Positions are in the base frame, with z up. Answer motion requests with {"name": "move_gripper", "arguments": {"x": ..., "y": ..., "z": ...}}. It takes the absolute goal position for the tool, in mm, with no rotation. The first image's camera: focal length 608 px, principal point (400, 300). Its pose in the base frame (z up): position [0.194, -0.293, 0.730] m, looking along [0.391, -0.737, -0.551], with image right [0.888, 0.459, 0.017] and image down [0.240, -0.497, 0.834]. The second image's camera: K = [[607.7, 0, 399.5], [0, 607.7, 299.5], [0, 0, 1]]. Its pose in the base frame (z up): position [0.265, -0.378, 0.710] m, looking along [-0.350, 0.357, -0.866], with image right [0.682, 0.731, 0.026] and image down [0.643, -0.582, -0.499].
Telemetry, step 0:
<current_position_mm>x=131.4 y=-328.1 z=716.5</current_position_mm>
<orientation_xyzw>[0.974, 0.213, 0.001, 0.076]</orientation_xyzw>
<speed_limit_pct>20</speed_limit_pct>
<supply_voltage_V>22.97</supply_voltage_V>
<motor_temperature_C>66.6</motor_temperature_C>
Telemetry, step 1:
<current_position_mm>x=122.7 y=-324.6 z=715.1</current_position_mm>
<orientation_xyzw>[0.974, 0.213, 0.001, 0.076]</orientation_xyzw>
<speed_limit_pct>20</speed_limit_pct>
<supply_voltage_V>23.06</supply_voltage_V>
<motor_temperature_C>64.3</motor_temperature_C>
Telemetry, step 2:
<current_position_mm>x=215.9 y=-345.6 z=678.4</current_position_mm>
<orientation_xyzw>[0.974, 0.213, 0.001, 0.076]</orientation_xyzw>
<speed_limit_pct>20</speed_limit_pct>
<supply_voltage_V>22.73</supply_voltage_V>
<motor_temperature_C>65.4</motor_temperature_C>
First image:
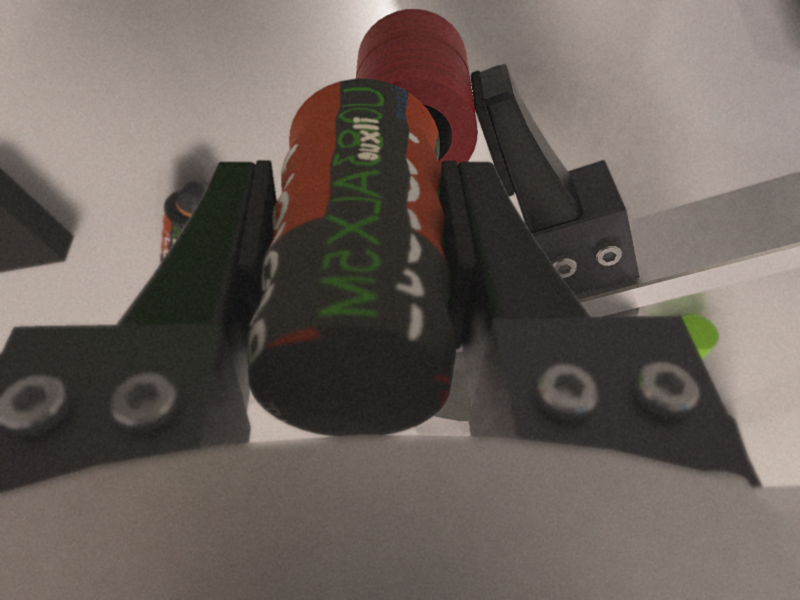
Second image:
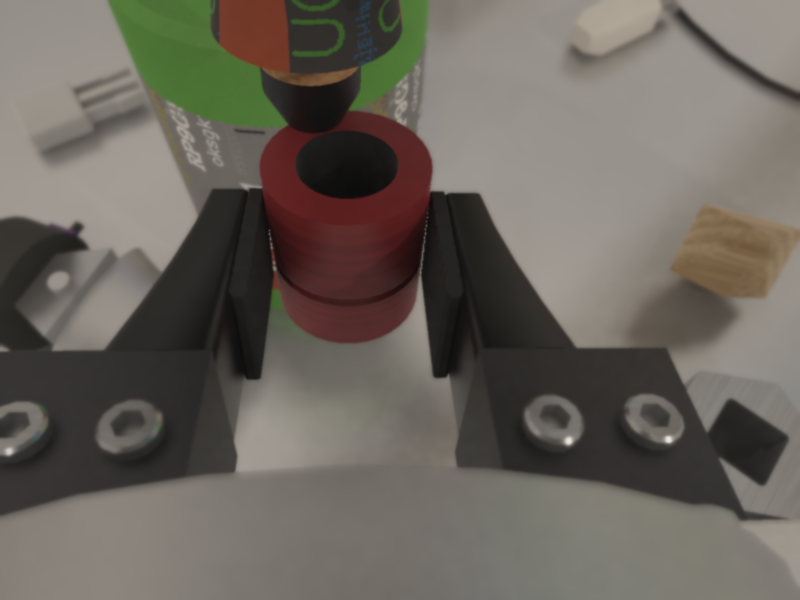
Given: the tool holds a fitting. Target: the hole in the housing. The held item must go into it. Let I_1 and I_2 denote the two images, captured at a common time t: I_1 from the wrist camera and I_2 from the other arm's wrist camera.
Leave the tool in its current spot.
{"name": "move_gripper", "arguments": {"x": 215.9, "y": -345.6, "z": 678.4}}

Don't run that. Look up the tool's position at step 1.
x=122.7 y=-324.6 z=715.1

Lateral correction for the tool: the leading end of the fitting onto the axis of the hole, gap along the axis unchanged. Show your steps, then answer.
Now at x=215.9 y=-345.6 z=678.4
Move by x=9.0 y=-2.3 z=0.9
x: 215.9 + 9.0 = 224.9
y: -345.6 - 2.3 = -347.9
z: 678.4 + 0.9 = 679.3
=> {"name": "move_gripper", "arguments": {"x": 224.9, "y": -347.9, "z": 679.3}}
